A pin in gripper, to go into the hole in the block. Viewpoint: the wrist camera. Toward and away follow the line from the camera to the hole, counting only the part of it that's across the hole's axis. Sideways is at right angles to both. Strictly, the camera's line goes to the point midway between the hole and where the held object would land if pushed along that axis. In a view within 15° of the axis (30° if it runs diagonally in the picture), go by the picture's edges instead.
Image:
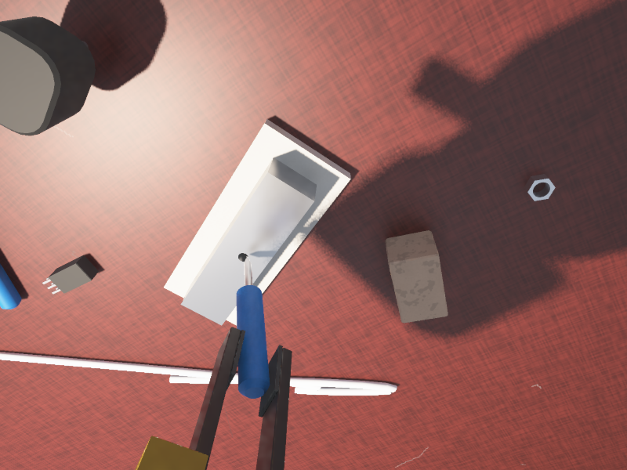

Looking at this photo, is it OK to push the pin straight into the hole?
Not yet. Swing the pin's back end 14 degrees left and 2 degrees to the near side, pivoting on its tip. Move the pin 1.5 mm left and 2.1 mm to the far side. Then push it straight in.
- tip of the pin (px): (247, 256)
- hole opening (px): (243, 257)
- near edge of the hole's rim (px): (244, 253)
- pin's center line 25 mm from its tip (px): (249, 297)
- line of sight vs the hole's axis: 35 degrees
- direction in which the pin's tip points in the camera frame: [-0.15, -0.60, 0.79]
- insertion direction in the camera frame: [0.06, -0.51, 0.86]
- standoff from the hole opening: 1.5 mm
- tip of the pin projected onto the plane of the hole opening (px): (247, 254)
